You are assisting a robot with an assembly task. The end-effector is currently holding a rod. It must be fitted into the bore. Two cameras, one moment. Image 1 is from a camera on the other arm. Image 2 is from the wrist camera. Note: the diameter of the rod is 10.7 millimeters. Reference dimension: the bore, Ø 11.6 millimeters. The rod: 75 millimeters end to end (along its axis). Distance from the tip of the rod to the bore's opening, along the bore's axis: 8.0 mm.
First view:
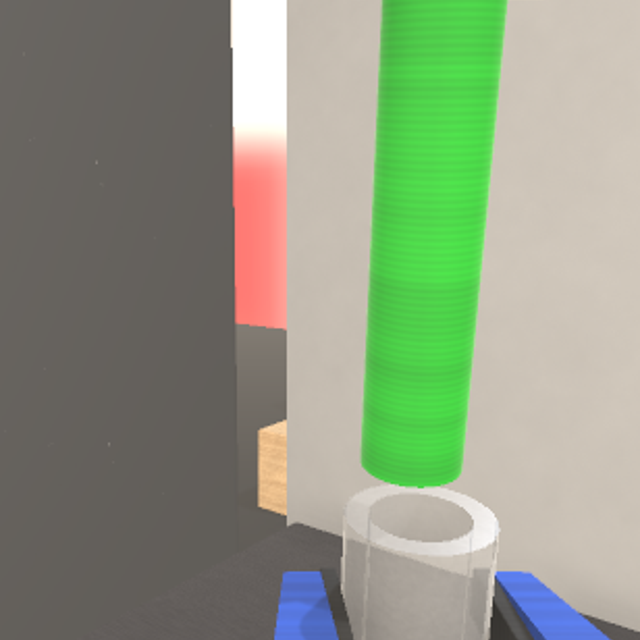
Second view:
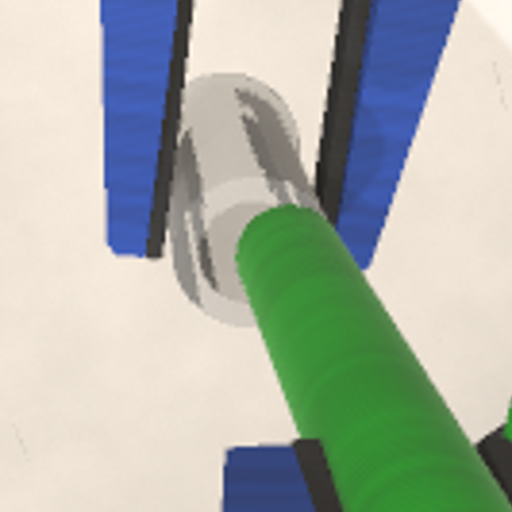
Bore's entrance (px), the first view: (420,516)
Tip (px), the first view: (410,462)
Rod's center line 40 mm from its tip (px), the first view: (439,64)
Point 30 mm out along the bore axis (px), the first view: (437,252)
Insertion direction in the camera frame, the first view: [0.00, 0.97, 0.26]
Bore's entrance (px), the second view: (253,253)
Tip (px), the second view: (288,256)
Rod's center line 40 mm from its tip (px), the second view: (375,430)
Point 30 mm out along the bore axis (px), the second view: (292,387)
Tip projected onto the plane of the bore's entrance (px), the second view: (278,226)
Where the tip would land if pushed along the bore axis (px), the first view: (406,530)

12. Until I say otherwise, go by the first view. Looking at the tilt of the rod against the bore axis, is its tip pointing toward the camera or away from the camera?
Away

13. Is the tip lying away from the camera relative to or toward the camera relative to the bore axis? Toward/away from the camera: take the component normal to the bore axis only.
Toward

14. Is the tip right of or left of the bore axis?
Left

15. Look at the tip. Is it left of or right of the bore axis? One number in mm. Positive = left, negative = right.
1.4

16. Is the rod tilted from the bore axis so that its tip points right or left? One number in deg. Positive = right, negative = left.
-0.5

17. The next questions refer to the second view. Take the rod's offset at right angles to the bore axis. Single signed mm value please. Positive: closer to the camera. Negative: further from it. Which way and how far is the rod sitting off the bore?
2.0

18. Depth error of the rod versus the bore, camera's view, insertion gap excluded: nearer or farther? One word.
nearer
